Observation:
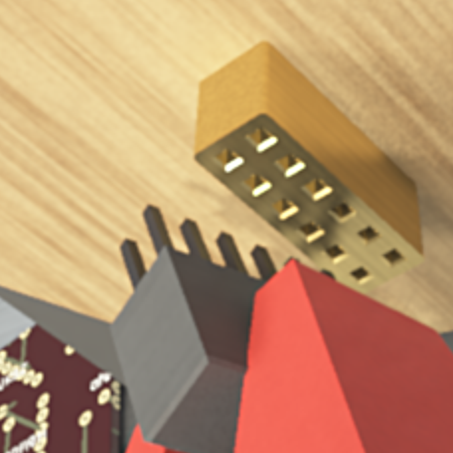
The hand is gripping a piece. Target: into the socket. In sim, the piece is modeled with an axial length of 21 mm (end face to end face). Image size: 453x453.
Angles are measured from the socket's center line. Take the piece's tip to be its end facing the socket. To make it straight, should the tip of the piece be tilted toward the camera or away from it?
The tip should be tilted 8° toward the camera.

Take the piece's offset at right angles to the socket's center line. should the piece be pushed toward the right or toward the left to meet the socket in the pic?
toward the right

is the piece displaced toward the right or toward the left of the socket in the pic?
toward the left

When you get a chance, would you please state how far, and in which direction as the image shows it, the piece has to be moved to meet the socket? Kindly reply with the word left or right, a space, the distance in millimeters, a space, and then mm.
right 6.8 mm

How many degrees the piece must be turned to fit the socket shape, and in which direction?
15° clockwise

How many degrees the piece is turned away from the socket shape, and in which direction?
15° counterclockwise

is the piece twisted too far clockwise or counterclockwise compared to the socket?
counterclockwise

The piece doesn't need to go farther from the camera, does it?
No, it doesn't.

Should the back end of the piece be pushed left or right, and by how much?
Left, 17°

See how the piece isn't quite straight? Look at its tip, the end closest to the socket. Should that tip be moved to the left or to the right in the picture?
Right
